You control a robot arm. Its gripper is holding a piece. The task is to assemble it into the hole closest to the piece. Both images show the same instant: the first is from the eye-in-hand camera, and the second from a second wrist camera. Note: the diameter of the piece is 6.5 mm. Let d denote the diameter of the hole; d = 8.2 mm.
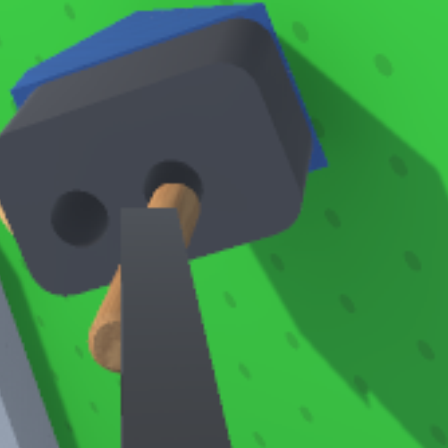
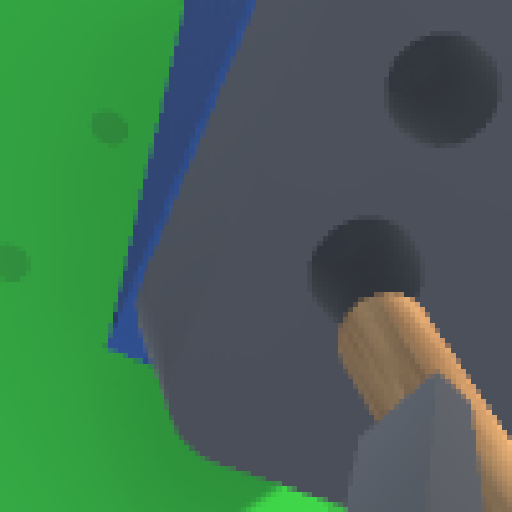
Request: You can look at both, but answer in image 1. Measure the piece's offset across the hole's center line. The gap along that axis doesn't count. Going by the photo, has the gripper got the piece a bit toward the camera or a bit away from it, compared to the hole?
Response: A bit toward the camera, 1.6 mm.
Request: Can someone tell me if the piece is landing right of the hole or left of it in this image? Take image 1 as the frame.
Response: It's landing right of it.
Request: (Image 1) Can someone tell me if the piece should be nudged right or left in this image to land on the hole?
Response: It should be nudged left.
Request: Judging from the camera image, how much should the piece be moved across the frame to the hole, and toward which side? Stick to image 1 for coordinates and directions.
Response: 1.1 mm toward the left
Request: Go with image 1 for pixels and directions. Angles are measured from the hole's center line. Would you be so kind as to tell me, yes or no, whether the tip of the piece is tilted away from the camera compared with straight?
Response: Yes
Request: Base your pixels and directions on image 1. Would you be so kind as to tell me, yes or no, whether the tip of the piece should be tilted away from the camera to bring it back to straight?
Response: No
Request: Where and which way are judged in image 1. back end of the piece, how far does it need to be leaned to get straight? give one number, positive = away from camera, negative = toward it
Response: +4°
